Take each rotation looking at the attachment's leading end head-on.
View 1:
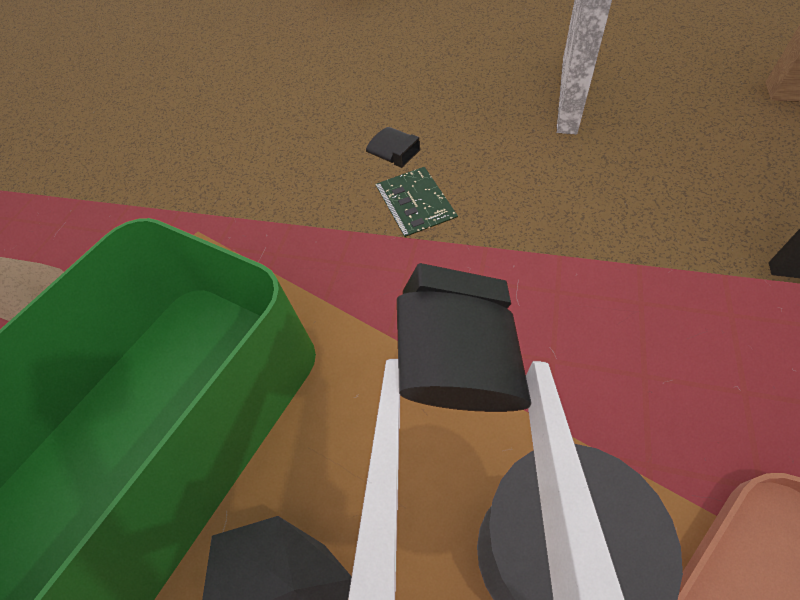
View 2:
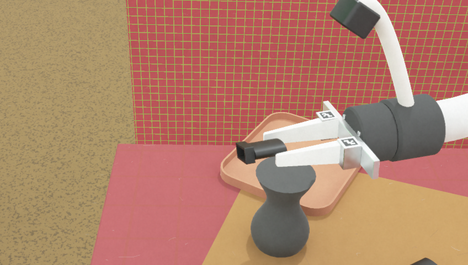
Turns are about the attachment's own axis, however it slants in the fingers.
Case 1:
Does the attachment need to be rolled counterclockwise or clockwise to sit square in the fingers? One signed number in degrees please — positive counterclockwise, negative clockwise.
-19

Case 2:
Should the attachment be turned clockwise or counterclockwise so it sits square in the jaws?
Clockwise
